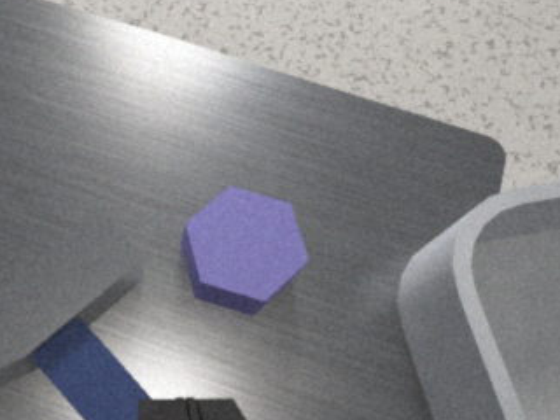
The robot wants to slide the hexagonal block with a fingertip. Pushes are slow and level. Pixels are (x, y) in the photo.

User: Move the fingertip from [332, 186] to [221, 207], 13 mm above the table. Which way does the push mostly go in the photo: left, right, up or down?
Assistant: left

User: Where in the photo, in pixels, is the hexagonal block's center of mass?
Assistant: [241, 251]

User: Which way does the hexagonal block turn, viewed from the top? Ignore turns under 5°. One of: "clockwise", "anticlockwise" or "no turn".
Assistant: anticlockwise
